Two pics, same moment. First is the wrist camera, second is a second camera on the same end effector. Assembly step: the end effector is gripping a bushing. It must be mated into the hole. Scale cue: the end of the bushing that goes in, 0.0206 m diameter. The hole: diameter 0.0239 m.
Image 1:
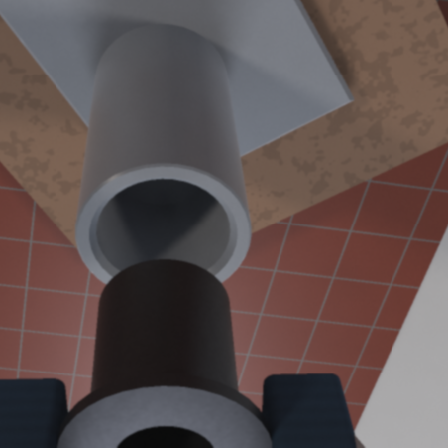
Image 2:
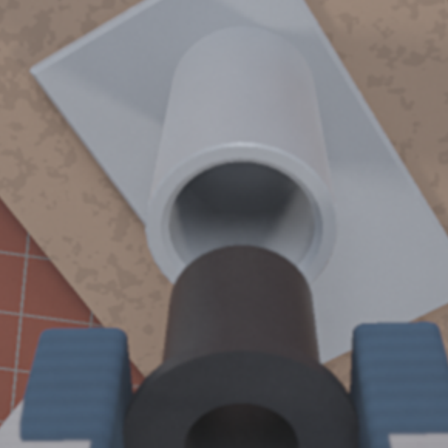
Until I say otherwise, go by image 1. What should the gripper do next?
It's lined up and straight, so slide it straight in.
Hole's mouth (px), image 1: (163, 237)
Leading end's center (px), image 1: (164, 309)
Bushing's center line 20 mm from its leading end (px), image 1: (164, 414)
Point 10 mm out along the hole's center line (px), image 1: (163, 276)
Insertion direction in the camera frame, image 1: [-0.02, -0.55, 0.83]
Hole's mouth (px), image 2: (241, 230)
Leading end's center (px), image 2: (241, 306)
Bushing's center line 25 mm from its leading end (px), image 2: (241, 436)
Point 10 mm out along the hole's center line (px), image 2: (241, 265)
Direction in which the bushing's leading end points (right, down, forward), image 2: [-0.01, -0.37, 0.93]
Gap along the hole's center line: 18.7 mm
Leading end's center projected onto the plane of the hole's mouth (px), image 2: (241, 235)
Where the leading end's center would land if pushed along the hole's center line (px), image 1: (163, 233)
